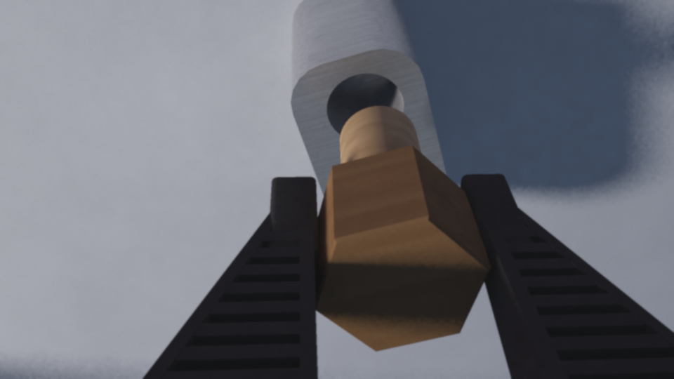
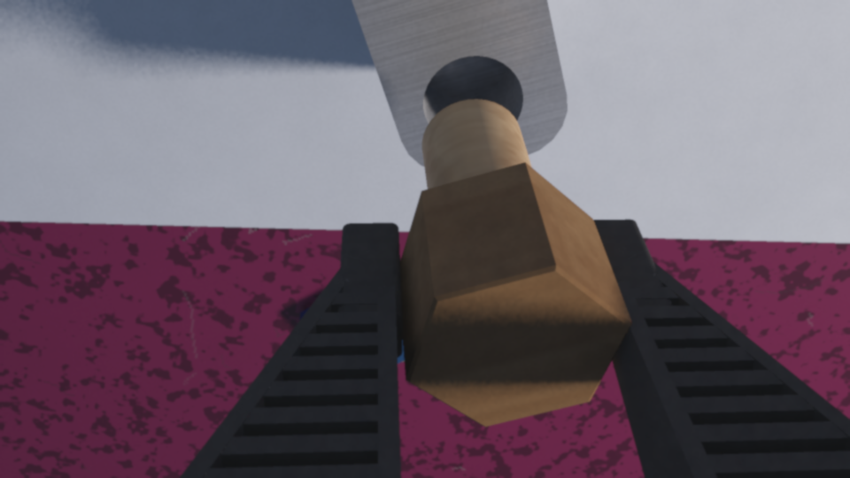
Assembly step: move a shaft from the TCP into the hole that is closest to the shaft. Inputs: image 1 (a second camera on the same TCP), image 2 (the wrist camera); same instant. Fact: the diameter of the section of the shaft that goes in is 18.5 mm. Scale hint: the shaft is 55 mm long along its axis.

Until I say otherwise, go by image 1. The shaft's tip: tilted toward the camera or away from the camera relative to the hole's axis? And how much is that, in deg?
away, 3°

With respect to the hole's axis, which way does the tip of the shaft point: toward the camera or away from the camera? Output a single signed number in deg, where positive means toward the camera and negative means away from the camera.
-3

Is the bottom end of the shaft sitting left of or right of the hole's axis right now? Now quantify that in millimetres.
right, 1.8 mm

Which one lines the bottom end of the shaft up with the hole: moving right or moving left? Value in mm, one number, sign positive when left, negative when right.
1.8
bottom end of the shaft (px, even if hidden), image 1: (377, 137)
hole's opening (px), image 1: (365, 108)
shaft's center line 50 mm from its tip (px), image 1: (397, 271)
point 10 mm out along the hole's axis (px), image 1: (368, 128)
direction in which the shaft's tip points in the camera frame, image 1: [-0.02, -0.54, 0.84]
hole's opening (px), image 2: (473, 102)
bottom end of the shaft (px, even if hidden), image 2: (470, 138)
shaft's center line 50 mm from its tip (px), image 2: (511, 328)
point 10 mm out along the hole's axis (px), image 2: (478, 126)
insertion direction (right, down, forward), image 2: [-0.05, -0.59, 0.81]
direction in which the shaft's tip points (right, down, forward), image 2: [-0.07, -0.62, 0.78]
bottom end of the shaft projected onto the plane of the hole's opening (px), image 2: (464, 103)
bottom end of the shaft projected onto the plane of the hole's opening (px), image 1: (372, 108)

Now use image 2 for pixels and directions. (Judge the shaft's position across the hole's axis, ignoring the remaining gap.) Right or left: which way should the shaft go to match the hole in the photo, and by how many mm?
Right, 1.8 mm
